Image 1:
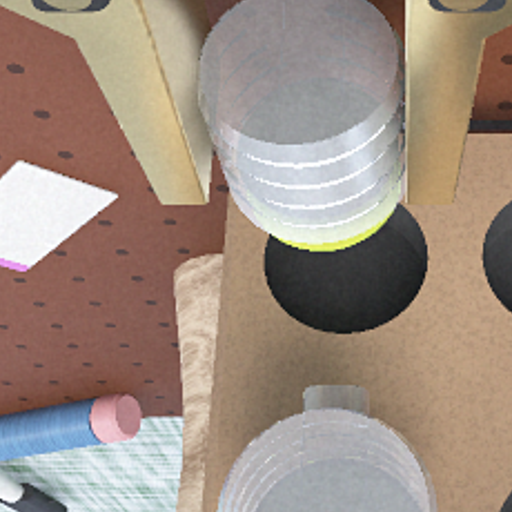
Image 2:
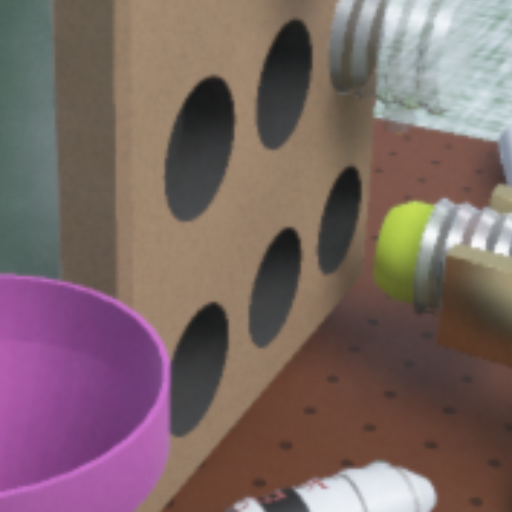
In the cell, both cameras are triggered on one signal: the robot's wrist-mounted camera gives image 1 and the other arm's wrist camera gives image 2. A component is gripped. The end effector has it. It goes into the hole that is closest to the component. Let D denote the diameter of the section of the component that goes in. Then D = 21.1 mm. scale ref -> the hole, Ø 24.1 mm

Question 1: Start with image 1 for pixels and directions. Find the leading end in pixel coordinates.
x=327, y=196
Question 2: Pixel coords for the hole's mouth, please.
x=345, y=257
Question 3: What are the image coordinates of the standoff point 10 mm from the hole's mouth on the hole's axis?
x=342, y=225
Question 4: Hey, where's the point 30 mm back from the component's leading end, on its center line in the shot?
x=300, y=69
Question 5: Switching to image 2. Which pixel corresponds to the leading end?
x=387, y=246
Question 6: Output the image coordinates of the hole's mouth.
x=340, y=220
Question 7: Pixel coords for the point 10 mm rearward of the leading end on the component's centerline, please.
x=432, y=256
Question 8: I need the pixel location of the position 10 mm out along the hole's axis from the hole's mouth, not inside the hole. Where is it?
x=384, y=231
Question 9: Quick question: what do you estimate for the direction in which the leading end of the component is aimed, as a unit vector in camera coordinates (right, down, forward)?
[-0.92, -0.20, 0.34]
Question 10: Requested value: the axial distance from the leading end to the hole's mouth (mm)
10 mm
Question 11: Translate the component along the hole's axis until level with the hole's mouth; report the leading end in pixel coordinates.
x=342, y=235
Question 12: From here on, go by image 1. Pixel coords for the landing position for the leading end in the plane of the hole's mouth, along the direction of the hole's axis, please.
x=332, y=229
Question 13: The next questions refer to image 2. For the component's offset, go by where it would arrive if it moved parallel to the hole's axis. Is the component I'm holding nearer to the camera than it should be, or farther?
It's farther than it should be.
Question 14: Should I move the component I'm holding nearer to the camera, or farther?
I should move it nearer.
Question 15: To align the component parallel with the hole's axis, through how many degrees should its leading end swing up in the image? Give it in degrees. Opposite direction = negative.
1
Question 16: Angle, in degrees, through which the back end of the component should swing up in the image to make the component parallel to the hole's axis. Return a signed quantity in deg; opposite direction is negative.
-1
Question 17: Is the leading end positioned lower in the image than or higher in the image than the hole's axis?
lower
